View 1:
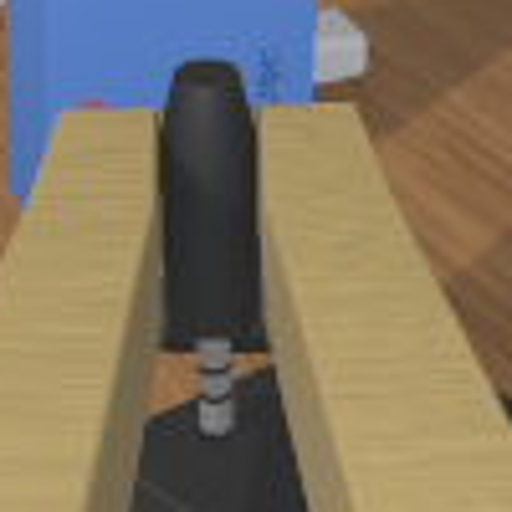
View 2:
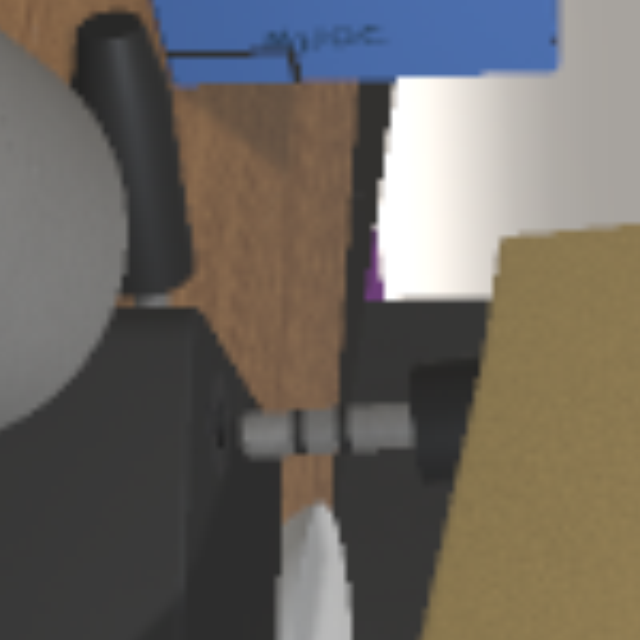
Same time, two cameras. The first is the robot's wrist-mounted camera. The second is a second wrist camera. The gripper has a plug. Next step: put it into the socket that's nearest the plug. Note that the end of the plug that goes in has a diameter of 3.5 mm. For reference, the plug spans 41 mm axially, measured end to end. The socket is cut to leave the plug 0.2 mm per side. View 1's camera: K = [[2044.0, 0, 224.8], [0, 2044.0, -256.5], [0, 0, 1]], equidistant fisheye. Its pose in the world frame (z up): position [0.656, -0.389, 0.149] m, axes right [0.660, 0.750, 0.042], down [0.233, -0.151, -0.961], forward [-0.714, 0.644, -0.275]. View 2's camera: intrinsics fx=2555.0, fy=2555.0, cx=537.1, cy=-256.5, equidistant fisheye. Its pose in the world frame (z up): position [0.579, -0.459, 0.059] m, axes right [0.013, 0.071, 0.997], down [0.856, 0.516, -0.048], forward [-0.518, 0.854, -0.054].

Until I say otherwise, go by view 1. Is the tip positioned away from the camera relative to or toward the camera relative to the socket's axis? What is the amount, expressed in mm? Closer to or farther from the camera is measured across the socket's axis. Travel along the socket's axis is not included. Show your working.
View 1: tip at (216, 427), socket at (216, 433)
View 2: tip at (242, 436), socket at (219, 425)
Let g be the gap along the axis, d the offset away from view 1's camera, and s the offset to the right in view 1
s ≈ 0.0 mm
In view 1 it looks 0.7 mm out along the axis: 0.82 g + 0.58 d = 0.7
In view 2 it looks 1.8 mm out along the axis: 0.98 g + 0.16 d + 0.1 s = 1.8
Solving: g = 2.1 mm, d = -1.8 mm
Answer: toward, 1.8 mm

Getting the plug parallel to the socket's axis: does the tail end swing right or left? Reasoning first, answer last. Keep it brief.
Tip at (216, 427)
30 mm back along its center line: (209, 177)
If it were straight, that would be at (228, 178)
The difference has a component of 19.8 px left
At about 10.23 px/mm, that's 19.8 / 10.23 = 1.9 mm
Its tail end leans asin(1.9 / 30) = 4° that way, so its tip points right
Answer: right
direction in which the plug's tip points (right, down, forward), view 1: [0.02, 0.96, 0.27]
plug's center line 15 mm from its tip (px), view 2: (433, 422)
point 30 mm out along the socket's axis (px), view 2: (603, 416)
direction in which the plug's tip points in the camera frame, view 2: [-0.99, 0.11, 0.07]
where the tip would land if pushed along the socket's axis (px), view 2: (215, 436)
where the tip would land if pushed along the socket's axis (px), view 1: (215, 444)
